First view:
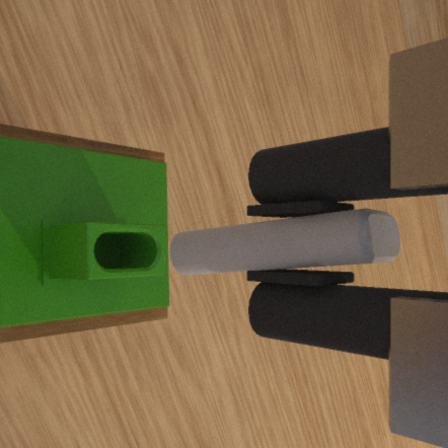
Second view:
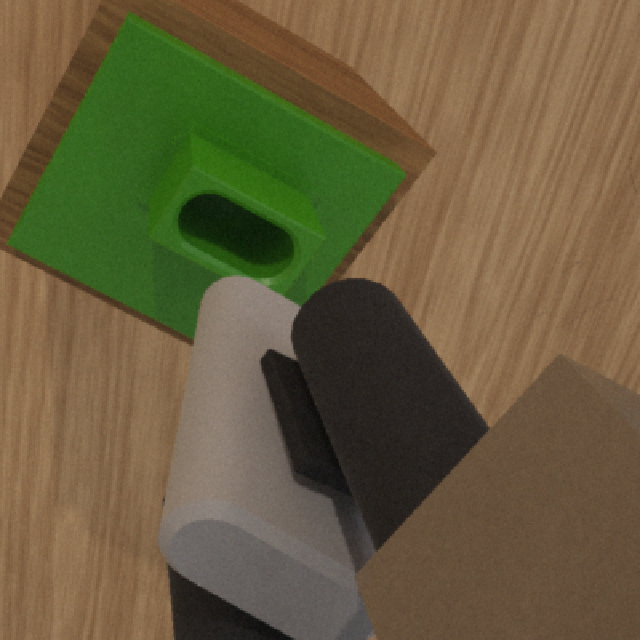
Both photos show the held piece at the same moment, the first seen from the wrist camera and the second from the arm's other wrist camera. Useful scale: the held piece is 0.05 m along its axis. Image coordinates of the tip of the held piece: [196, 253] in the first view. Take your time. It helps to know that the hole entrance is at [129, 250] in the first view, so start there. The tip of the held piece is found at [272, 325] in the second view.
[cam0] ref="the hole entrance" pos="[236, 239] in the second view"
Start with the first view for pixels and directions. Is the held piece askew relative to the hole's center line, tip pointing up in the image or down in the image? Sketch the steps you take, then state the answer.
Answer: Tip at [196, 253]
50 mm back along its center line: [384, 235]
If it were straight, that would be at [374, 248]
The difference has a component of 12.4 px up in the image
At about 4.96 px/mm, that's 12.4 / 4.96 = 2.5 mm
Its back end leans asin(2.5 / 50) = 3° that way, so its tip points down in the image
Answer: down
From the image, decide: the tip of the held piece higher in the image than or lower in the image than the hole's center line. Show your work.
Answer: Tip at [196, 253], hole at [129, 250]
Gap along the axis ≈ 32.3 mm
Pushed straight in, it lands at [122, 255]
Its miss has a component of 4.9 px down in the image
Scale that way ≈ 3.25 px/mm
Offset = 4.9 / 3.25 = 1.5 mm
Answer: lower
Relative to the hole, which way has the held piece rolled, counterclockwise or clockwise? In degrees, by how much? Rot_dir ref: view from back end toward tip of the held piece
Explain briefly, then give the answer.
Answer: Across its tip, its midline runs from [195, 237] to [197, 269]
Matched to the hole, that would run from [195, 237] to [197, 269]
So it's rolled about 0°
Answer: 0°
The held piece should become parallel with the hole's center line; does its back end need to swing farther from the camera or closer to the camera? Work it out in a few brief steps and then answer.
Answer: Tip at [196, 253]
50 mm back along its center line: [384, 235]
If it were straight, that would be at [374, 248]
The difference has a component of 12.2 px farther from the camera
At about 2.19 px/mm, that's 12.2 / 2.19 = 5.6 mm
Its back end leans asin(5.6 / 50) = 6° that way, so its tip points closer to the camera
Answer: closer
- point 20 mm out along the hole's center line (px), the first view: [172, 248]
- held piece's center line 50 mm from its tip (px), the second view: [270, 585]
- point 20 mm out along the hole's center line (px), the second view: [245, 288]
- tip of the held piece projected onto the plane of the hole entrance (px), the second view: [252, 238]
